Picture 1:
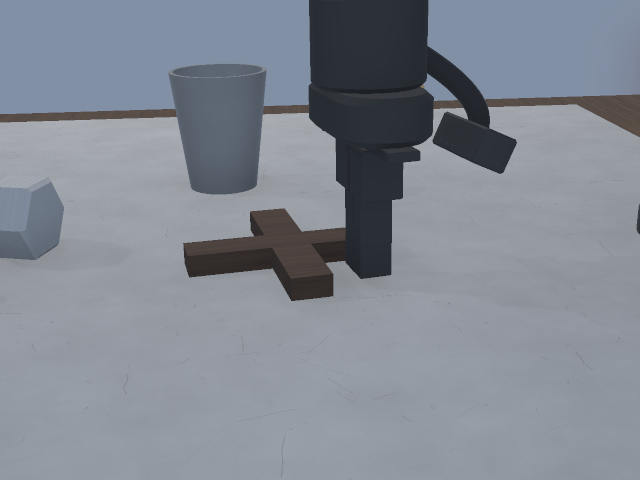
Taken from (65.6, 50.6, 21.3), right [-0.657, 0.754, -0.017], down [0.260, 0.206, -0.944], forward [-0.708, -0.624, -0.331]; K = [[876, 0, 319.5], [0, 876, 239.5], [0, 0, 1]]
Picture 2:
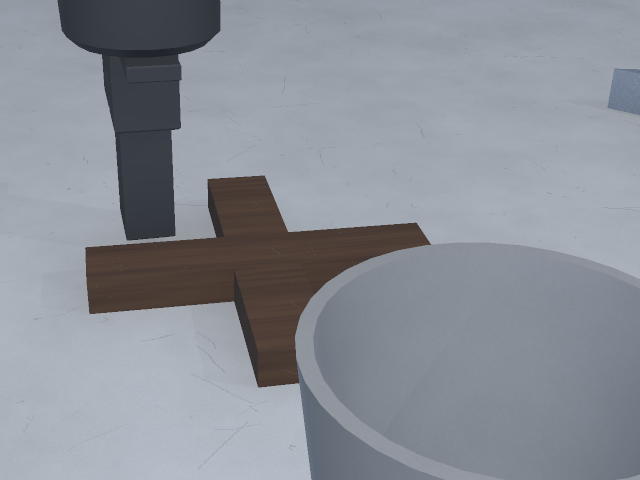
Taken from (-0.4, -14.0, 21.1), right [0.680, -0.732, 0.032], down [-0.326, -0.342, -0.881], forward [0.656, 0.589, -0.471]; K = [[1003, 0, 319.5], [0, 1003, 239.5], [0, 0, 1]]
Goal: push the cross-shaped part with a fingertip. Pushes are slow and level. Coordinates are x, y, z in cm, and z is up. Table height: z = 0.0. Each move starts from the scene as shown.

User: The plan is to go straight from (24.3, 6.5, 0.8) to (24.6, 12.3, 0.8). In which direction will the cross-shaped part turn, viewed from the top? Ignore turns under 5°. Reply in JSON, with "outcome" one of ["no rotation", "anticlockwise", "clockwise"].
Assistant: {"outcome": "no rotation"}

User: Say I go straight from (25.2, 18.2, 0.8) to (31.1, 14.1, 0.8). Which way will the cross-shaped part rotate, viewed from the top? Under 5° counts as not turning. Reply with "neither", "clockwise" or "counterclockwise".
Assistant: clockwise

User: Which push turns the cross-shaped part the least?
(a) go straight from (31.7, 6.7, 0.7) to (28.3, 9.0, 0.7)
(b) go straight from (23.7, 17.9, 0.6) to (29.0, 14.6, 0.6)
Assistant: (a)

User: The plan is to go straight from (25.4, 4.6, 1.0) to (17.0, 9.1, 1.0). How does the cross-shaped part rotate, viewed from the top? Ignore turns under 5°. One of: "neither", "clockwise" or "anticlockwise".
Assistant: clockwise

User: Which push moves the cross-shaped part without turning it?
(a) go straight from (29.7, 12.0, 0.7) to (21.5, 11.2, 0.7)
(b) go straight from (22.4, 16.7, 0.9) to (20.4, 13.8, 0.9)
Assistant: (a)

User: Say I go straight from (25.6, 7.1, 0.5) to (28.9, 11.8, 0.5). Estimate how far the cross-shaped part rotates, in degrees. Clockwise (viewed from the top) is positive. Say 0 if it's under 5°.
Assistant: -35

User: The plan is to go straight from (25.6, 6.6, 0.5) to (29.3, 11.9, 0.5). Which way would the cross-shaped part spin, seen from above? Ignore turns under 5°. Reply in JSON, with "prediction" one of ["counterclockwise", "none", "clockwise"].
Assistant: {"prediction": "counterclockwise"}
